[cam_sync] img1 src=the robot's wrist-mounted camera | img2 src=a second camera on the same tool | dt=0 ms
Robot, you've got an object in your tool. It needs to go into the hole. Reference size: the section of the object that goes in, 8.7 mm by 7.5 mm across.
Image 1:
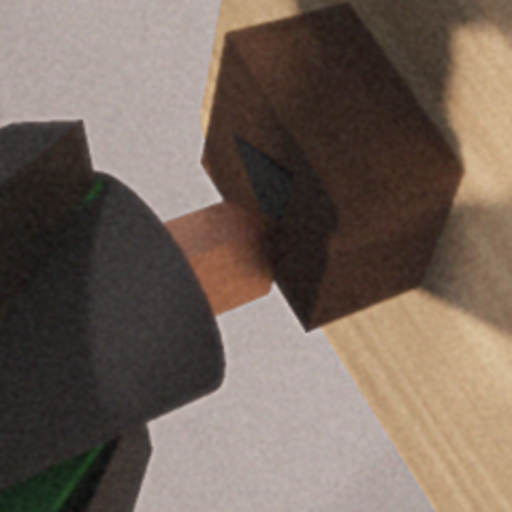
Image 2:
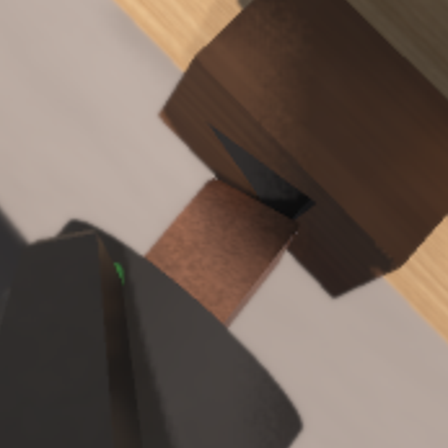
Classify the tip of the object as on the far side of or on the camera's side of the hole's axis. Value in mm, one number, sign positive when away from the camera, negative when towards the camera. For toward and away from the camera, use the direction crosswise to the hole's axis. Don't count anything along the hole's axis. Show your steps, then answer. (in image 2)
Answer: Image 2: tip at (264, 219), hole at (267, 184)
Image 1: tip at (261, 238), hole at (266, 186)
Let g be the gap along the axis, d the offset away from image 2's camera, and s the offset to the right in image 2
s ≈ 1.5 mm
In image 2 it looks 1.9 mm out along the axis: 0.96 g + 0.28 d = 1.9
In image 1 it looks 3.9 mm across the axis (down is positive): 0.54 d + 0.84 s = 3.9
Solving: g = 0.6 mm, d = 4.9 mm
Final answer: 4.9
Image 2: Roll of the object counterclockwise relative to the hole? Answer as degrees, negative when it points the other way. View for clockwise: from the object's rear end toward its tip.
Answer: 8
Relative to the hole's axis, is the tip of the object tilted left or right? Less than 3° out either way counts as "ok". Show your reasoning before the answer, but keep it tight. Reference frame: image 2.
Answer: Tip at (264, 219)
10 mm back along its center line: (179, 326)
If it were straight, that would be at (170, 319)
The difference has a component of 10.8 px right
At about 14.66 px/mm, that's 10.8 / 14.66 = 0.7 mm
Its rear end leans asin(0.7 / 10) = 4° that way, so its tip points left
Final answer: Left
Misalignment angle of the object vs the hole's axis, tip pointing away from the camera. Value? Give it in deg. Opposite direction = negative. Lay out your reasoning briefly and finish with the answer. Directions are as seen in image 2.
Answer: Tip at (264, 219)
10 mm back along its center line: (179, 326)
If it were straight, that would be at (170, 319)
The difference has a component of 1.6 px towards the camera
At about 2.63 px/mm, that's 1.6 / 2.63 = 0.6 mm
Its rear end leans asin(0.6 / 10) = 3° that way, so its tip points away from the camera
Final answer: 3
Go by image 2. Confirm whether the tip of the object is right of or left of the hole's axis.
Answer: Right
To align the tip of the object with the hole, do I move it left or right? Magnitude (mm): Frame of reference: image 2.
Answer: Left, 1.5 mm
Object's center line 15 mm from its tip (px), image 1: (82, 306)
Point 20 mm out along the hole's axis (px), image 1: (5, 270)
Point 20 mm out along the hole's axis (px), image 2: (63, 398)
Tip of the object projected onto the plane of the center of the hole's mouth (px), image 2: (269, 213)
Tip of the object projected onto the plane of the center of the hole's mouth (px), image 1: (267, 235)
